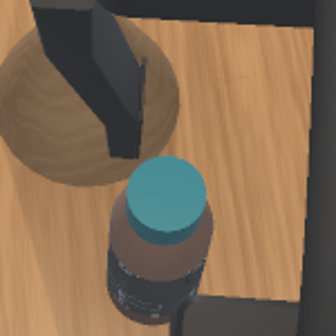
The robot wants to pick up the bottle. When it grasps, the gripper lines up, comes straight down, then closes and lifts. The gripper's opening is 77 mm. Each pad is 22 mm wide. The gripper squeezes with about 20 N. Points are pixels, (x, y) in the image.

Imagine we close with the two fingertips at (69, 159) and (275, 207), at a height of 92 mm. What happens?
It's held firmly, and lifts cleanly.
